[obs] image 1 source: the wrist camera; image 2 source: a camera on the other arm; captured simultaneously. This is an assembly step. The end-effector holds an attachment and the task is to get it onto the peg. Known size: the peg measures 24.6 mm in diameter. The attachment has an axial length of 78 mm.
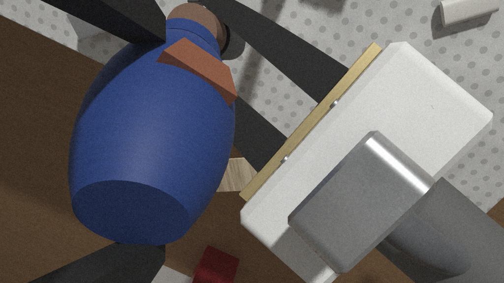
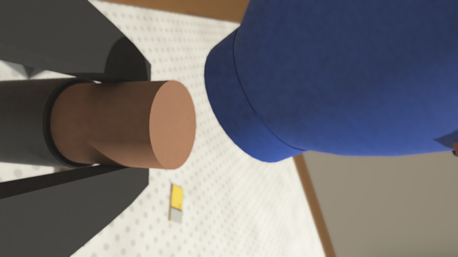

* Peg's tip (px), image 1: (190, 30)
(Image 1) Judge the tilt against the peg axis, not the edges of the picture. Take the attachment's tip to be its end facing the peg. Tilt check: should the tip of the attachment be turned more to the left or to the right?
right
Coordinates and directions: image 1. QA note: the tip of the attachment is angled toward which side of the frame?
Left
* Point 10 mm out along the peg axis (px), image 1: (185, 29)
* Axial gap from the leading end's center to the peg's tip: 25 mm
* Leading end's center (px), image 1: (184, 52)
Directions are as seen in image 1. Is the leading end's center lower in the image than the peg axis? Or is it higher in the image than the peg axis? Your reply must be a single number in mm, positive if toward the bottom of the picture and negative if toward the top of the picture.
10
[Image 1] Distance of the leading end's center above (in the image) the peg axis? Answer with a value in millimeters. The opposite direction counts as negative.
-10
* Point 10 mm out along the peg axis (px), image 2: (208, 125)
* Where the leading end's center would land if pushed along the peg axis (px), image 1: (197, 52)
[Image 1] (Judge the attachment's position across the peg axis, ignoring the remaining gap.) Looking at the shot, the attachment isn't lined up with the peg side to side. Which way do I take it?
Left
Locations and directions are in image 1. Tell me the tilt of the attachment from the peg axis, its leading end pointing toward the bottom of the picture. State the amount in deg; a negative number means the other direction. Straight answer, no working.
-31
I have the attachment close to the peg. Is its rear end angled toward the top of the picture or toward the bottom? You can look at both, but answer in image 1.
Bottom
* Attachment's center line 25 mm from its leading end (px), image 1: (172, 88)
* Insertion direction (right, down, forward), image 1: [0.06, -0.23, 0.97]
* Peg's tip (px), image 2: (175, 125)
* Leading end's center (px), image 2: (254, 100)
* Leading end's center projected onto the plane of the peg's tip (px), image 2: (158, 101)
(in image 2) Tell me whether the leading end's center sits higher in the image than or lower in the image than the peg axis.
Higher
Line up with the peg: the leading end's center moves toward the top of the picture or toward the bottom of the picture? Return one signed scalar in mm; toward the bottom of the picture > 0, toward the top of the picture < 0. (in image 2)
6
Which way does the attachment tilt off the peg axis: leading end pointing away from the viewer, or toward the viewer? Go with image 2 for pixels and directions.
Away
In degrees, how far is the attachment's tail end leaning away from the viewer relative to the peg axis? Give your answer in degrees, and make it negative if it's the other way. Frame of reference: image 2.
-21
